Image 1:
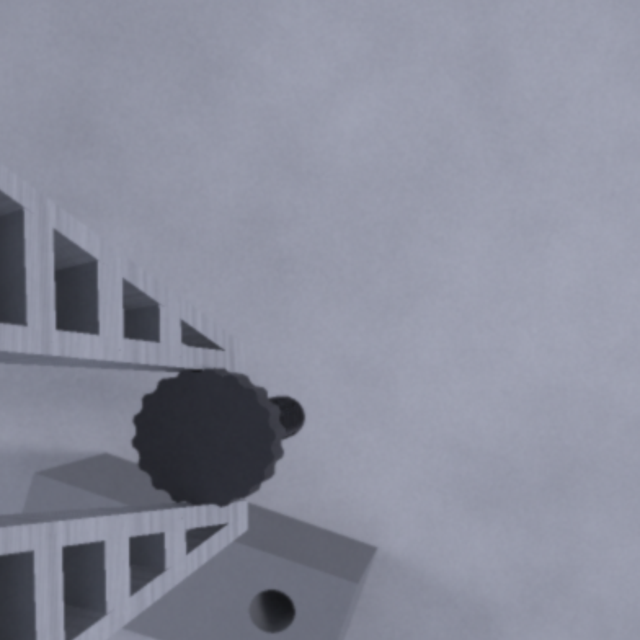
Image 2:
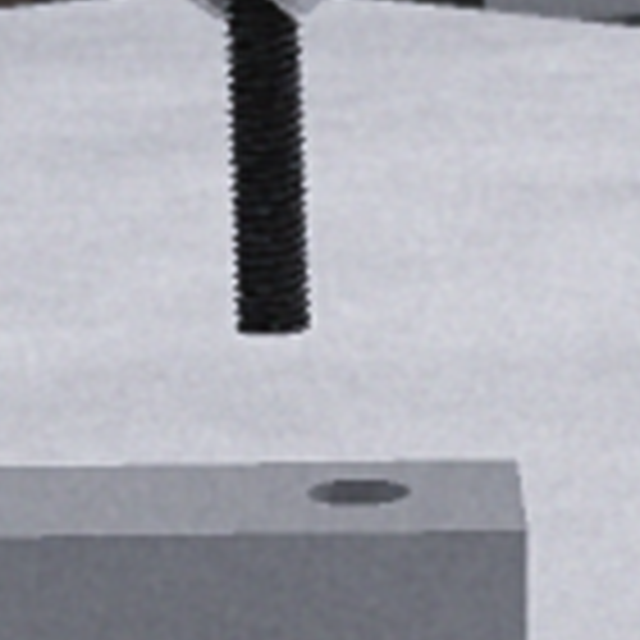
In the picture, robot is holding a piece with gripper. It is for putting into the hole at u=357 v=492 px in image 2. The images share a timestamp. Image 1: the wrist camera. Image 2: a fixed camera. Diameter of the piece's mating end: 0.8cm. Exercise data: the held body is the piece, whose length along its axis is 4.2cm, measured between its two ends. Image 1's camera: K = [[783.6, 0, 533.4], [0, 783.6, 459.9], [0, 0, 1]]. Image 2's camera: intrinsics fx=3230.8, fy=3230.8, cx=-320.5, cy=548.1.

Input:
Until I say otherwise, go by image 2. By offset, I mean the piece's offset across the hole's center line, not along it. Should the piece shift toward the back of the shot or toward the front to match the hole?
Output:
Toward the front
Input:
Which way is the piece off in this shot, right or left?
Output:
It's off to the left.
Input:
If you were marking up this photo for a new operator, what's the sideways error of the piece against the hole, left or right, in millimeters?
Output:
Left, 8 mm
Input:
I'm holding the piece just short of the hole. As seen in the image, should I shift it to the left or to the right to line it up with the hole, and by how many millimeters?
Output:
To the right, 8 mm
